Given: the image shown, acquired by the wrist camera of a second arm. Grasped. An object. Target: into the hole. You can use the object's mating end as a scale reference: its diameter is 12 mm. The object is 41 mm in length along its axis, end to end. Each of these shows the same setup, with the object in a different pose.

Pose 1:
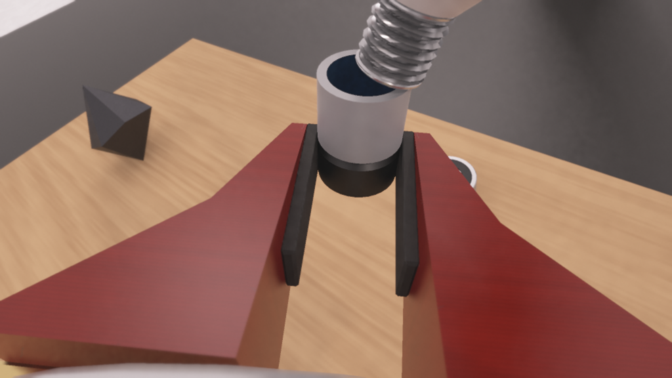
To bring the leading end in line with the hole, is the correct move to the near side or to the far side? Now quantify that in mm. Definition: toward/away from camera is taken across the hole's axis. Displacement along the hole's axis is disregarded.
0.6 mm to the far side
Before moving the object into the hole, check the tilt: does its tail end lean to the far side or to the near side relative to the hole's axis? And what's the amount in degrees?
3.1° to the far side

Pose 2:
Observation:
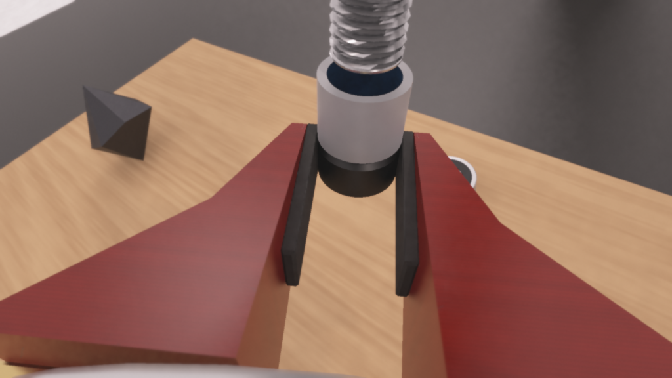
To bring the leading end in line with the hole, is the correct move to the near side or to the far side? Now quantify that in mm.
0.0 mm
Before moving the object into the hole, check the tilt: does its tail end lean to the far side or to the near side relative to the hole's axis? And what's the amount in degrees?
0.1° to the near side

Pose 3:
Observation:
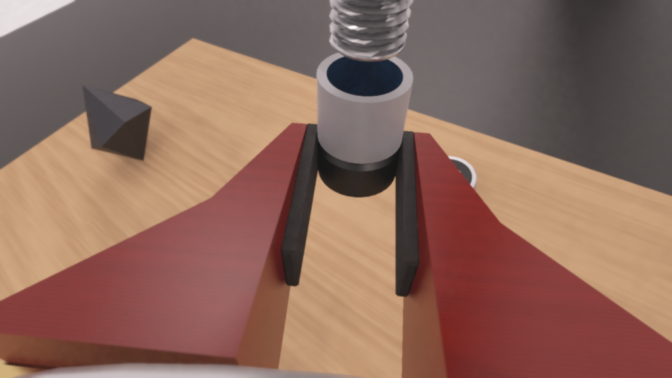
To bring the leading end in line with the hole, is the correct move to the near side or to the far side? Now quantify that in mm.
0.0 mm
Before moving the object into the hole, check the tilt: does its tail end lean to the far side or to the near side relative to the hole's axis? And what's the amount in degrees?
0.0°
